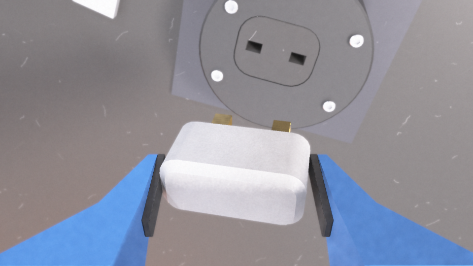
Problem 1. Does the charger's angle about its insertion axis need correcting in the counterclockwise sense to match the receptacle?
No.
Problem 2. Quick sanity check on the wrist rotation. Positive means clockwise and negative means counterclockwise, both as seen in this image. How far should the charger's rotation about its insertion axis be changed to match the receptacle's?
12°
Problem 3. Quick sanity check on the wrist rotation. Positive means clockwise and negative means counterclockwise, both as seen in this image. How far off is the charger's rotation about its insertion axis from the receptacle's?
-12°
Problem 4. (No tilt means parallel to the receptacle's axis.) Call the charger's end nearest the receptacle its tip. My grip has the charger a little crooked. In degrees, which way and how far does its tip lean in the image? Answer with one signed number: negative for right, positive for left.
-2°
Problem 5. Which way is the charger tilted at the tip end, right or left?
Right
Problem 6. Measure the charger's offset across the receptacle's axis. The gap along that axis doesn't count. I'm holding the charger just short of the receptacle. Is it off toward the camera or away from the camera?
It's off away from the camera.
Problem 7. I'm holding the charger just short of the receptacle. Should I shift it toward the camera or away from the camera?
I should shift it toward the camera.
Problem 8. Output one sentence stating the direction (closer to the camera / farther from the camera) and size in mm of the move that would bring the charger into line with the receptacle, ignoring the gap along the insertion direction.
Move it 3.3 mm closer to the camera.
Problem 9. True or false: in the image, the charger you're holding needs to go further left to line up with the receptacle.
False
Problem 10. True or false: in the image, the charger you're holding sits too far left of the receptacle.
True
